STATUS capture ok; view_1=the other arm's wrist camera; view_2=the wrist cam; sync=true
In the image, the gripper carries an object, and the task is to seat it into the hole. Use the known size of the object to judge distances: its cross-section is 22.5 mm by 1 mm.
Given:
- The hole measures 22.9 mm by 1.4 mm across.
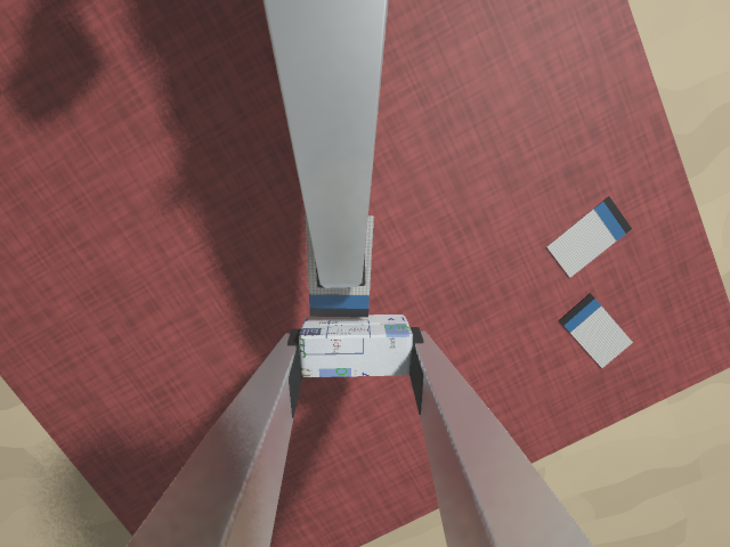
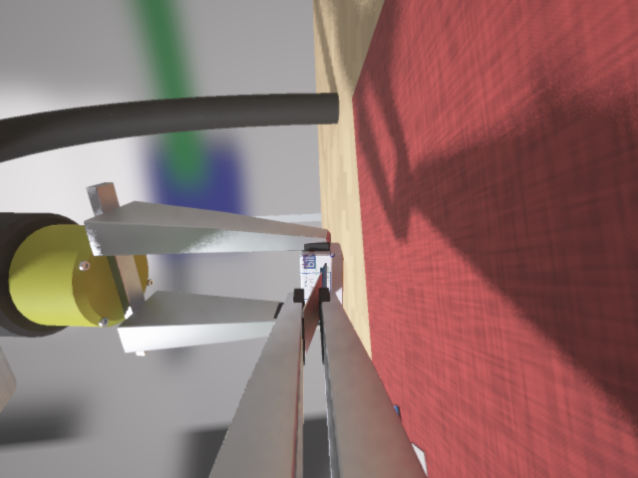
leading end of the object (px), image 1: (339, 316)
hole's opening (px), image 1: (351, 324)
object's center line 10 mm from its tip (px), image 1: (339, 294)
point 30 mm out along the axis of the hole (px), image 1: (349, 247)
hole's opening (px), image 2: (322, 287)
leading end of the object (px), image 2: (326, 282)
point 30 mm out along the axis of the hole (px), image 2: (325, 321)
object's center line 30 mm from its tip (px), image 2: (310, 318)
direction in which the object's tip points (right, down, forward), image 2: [0.23, -0.41, 0.88]
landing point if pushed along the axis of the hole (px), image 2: (325, 279)
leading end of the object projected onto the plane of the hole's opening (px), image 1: (339, 322)
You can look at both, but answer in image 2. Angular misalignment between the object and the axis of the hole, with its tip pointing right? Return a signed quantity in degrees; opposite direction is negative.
16
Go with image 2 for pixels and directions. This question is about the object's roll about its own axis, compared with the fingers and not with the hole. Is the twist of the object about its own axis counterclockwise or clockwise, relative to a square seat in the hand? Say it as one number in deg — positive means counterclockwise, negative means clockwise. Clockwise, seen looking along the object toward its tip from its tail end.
0
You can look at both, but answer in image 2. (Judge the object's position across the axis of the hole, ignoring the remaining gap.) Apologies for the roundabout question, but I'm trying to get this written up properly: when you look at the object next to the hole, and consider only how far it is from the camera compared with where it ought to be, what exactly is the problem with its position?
It's too close to the camera
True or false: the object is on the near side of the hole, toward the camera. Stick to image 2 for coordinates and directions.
True
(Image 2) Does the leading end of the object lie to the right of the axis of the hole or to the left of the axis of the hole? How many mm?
right, 2 mm
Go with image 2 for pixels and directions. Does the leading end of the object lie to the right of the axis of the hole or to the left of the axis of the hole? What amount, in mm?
right, 2 mm
